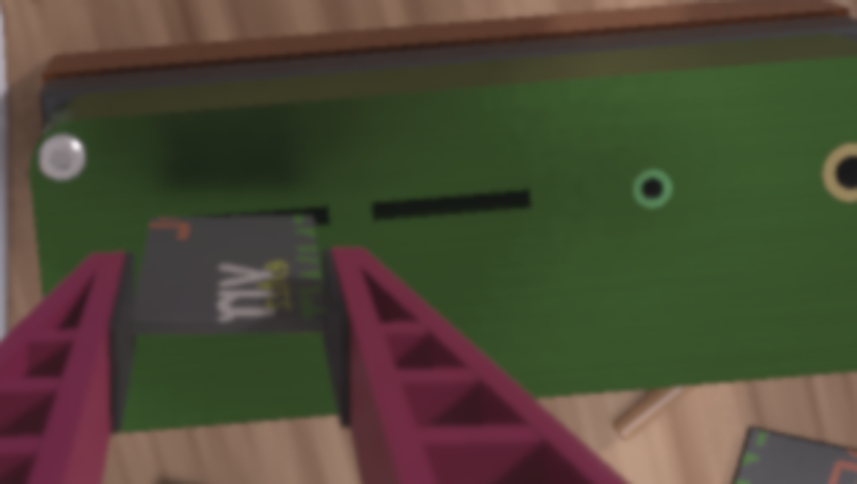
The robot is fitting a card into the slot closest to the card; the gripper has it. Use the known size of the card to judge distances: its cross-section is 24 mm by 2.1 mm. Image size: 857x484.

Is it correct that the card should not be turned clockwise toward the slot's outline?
Yes
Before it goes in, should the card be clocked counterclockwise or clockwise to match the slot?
counterclockwise
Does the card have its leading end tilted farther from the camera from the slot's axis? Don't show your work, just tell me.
no
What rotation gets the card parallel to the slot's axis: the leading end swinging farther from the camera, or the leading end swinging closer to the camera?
farther
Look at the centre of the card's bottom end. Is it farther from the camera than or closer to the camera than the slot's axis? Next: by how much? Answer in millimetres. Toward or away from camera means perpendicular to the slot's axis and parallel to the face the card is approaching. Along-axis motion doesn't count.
closer, 3 mm
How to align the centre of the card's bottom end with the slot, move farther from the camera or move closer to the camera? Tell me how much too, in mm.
farther, 3 mm
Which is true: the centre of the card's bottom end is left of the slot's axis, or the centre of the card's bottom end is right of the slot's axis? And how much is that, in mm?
left, 3 mm
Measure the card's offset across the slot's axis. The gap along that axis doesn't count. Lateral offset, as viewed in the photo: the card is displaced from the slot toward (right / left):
Left
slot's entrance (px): [249, 221]
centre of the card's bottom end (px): [232, 222]
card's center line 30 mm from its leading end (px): [228, 318]
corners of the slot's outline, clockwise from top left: [169, 218], [329, 205], [330, 224], [170, 237]
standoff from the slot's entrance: 9 mm
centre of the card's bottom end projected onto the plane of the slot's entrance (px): [232, 203]
